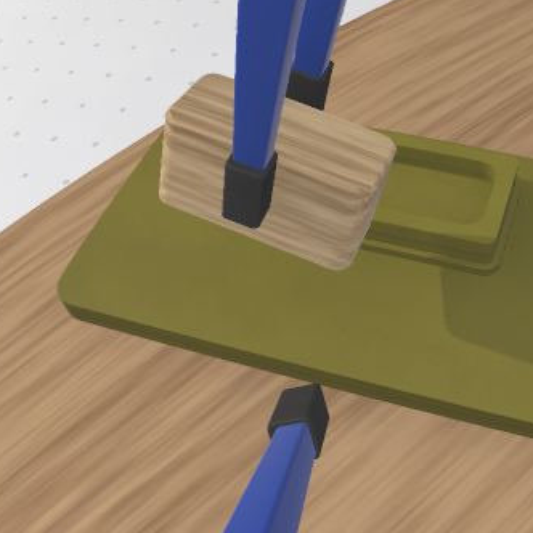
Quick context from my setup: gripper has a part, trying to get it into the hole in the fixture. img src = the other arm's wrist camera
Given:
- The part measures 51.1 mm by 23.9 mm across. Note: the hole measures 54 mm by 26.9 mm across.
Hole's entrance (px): [399, 177]
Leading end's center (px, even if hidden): [265, 209]
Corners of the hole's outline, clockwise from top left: [328, 133], [500, 165], [479, 228], [296, 191]
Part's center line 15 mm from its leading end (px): [275, 162]
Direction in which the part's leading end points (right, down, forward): [-0.29, 0.60, 0.75]
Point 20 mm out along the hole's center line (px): [398, 124]
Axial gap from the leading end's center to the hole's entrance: 18 mm
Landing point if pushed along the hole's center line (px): [275, 256]
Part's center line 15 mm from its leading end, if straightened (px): [255, 165]
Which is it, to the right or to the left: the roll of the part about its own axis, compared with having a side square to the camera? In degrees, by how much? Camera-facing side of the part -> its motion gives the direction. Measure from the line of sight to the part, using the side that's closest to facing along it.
15° left
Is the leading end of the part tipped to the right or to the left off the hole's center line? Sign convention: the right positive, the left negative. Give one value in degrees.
-18
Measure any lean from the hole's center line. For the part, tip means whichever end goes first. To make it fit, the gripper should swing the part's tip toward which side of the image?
Right
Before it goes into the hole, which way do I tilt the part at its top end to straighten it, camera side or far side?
Camera side
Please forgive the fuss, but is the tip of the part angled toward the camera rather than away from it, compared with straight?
Yes
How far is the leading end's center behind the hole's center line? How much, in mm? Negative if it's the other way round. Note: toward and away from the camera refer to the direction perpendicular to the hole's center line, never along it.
-25
